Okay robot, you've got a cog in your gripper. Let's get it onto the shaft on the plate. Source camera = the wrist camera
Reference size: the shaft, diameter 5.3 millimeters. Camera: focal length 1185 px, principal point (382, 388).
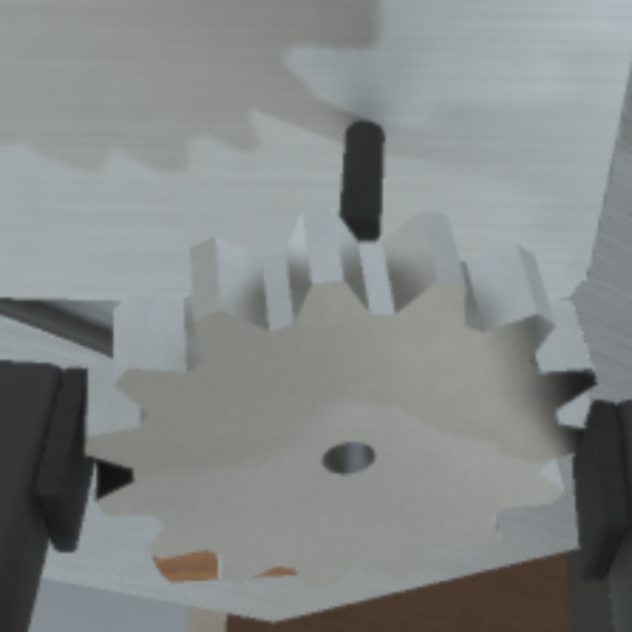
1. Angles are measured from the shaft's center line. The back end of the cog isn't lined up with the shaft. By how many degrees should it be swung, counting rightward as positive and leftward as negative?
-9°
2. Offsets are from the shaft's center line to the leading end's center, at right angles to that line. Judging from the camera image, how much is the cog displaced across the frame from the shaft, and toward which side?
1.3 mm toward the left
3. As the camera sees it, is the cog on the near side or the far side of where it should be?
the near side
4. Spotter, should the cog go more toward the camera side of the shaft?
No
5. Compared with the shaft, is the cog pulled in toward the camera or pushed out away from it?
Pulled in
